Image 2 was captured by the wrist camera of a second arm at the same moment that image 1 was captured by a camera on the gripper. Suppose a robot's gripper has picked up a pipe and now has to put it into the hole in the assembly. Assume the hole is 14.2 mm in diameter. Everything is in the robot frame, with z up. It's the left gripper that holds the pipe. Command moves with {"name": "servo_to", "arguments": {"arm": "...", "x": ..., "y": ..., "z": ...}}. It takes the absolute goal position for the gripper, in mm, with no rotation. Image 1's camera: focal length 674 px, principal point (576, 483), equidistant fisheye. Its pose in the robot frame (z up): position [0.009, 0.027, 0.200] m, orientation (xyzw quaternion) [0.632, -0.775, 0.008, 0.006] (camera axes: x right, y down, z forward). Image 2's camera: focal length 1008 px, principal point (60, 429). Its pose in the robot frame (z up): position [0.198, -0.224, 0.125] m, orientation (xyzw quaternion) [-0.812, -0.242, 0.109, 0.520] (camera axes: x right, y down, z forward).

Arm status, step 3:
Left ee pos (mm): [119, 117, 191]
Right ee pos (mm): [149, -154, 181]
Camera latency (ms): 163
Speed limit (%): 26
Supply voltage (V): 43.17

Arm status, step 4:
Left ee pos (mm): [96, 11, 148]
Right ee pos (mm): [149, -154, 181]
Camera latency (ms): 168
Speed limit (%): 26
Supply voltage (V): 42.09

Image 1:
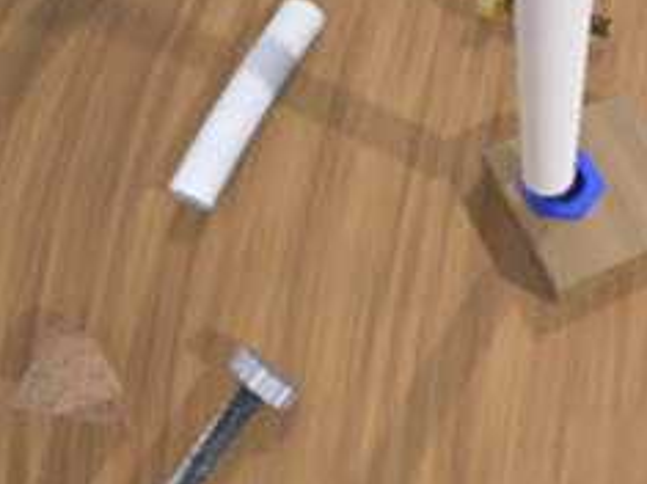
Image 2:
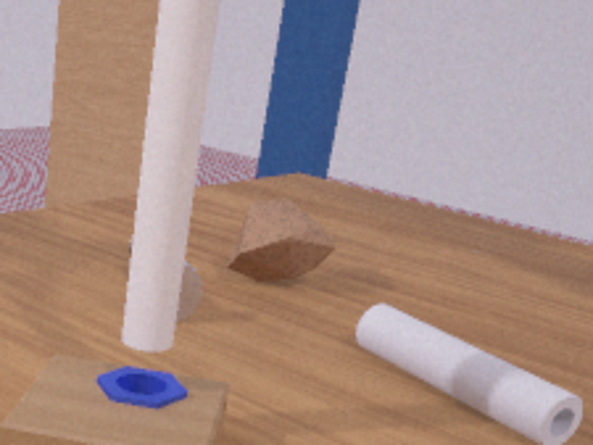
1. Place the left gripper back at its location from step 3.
{"name": "servo_to", "arguments": {"arm": "left", "x": 119, "y": 117, "z": 191}}

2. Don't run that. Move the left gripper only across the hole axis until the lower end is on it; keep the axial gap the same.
{"name": "servo_to", "arguments": {"arm": "left", "x": 98, "y": 7, "z": 148}}

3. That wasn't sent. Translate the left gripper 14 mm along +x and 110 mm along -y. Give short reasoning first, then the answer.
Now at [96, 11, 148]
Move by [14, -110, 0]
x: 96 + 14 = 110
y: 11 - 110 = -99
z: 148 + 0 = 148
Answer: {"name": "servo_to", "arguments": {"arm": "left", "x": 110, "y": -99, "z": 148}}
